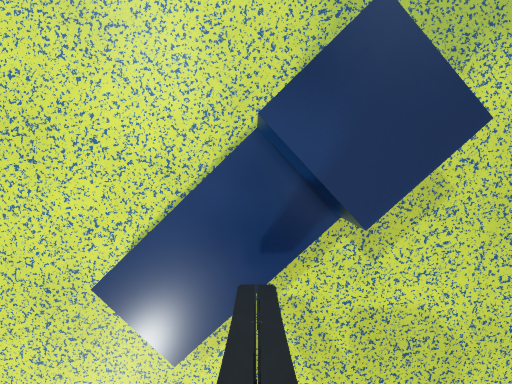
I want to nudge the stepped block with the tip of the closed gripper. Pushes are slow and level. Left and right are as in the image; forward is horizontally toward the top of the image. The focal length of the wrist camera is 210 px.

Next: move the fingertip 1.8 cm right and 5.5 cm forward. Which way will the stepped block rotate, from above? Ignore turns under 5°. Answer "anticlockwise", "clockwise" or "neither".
neither

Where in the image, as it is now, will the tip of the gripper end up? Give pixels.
(306, 141)

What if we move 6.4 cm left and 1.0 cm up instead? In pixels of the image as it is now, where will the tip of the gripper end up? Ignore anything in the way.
(64, 304)

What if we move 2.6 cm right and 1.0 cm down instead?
(316, 275)
